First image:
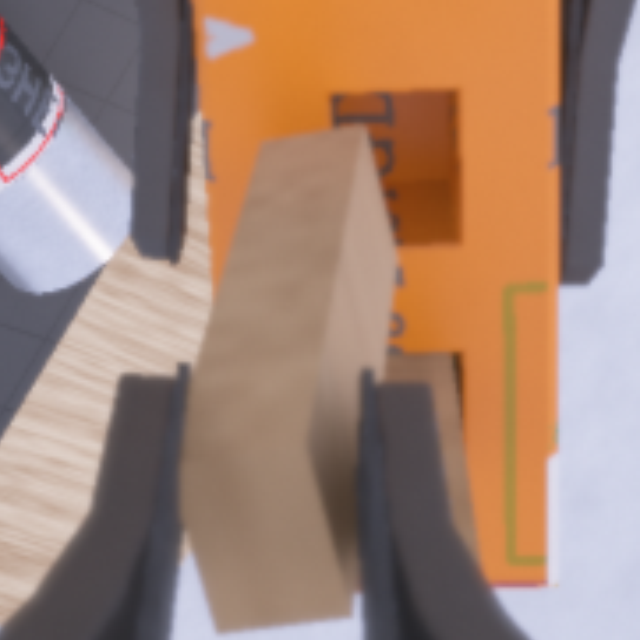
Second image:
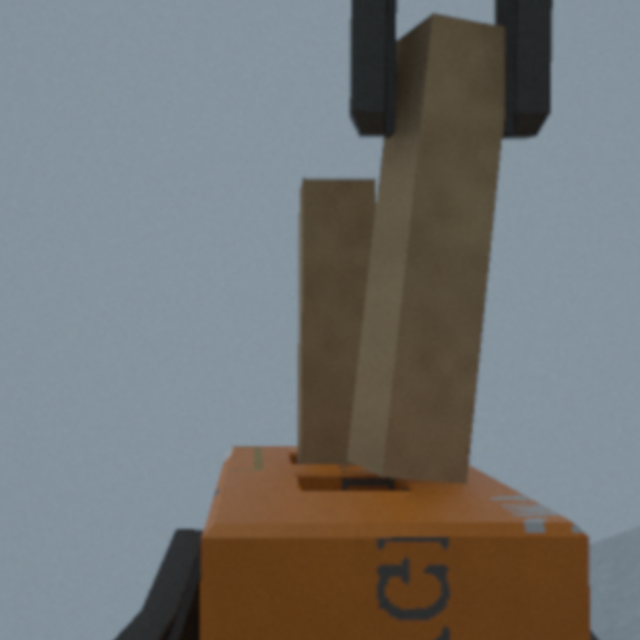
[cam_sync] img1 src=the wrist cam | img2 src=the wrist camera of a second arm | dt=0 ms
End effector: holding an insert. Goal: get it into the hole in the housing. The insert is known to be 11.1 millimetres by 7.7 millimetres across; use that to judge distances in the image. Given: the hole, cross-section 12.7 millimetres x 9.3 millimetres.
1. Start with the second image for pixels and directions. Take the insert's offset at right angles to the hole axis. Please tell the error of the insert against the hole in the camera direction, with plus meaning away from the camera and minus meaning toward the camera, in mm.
+2.3 mm
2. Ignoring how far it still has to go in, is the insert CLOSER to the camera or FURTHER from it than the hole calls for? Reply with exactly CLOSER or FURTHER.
FURTHER
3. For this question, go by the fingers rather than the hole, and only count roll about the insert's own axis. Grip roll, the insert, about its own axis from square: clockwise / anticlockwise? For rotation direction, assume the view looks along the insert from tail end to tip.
anticlockwise
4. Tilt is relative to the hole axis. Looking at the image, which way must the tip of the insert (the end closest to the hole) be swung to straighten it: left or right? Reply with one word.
right
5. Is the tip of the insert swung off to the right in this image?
No.
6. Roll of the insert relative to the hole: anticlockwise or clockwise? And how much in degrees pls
11 degrees anticlockwise
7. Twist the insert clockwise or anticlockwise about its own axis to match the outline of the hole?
clockwise
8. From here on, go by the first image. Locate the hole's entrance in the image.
(395, 171)
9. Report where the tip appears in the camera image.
(329, 200)
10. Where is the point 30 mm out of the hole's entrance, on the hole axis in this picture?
(421, 397)
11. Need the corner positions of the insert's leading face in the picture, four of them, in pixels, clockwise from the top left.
(261, 141), (364, 123), (397, 258), (296, 274)
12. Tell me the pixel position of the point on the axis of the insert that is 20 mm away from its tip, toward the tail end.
(300, 342)
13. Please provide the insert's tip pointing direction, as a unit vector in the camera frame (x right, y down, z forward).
[0.11, -0.32, 0.94]
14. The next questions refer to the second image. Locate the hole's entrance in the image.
(351, 481)
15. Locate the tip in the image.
(404, 471)
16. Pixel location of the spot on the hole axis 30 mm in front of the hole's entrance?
(352, 145)
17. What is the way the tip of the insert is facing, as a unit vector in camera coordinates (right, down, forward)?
[-0.12, 0.99, -0.11]
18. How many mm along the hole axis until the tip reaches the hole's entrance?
0.7 mm
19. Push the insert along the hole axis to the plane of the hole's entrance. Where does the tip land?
(404, 479)
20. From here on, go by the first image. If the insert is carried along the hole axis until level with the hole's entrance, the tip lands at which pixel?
(329, 196)
